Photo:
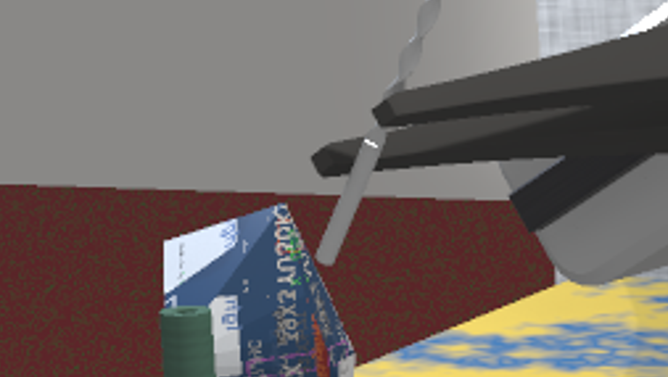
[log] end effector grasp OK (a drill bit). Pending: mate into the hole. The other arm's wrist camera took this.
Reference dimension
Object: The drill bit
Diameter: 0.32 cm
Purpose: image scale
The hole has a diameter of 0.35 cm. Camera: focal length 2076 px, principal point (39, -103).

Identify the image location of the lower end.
(323, 260)
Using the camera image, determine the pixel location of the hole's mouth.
(185, 310)
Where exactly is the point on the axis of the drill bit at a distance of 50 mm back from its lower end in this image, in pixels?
(432, 5)
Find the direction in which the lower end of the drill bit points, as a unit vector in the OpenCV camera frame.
[-0.29, 0.88, 0.37]
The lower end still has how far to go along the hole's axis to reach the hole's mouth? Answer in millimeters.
2.1 mm
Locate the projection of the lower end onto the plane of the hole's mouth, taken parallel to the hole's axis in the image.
(324, 272)
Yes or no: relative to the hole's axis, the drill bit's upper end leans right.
Yes
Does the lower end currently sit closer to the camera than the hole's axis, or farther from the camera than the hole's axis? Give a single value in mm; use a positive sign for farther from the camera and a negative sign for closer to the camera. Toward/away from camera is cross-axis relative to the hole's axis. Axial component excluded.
27.4
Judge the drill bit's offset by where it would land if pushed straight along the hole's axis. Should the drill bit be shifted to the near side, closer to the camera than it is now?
Yes
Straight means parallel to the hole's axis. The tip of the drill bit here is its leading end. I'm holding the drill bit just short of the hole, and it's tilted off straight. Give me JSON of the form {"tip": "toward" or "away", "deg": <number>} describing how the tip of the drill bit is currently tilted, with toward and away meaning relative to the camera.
{"tip": "away", "deg": 22}
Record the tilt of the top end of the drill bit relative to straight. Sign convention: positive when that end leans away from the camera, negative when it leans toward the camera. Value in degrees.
-22°
